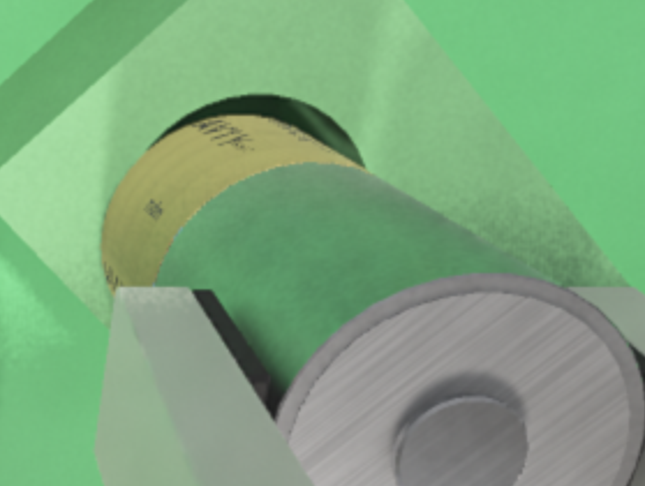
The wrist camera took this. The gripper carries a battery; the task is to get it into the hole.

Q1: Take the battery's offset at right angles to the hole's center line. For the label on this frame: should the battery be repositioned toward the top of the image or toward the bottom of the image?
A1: Top
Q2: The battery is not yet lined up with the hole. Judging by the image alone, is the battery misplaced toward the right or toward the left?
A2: Toward the left
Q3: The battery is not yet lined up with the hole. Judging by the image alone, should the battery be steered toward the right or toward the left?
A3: Toward the right
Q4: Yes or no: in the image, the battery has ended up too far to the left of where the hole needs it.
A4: Yes
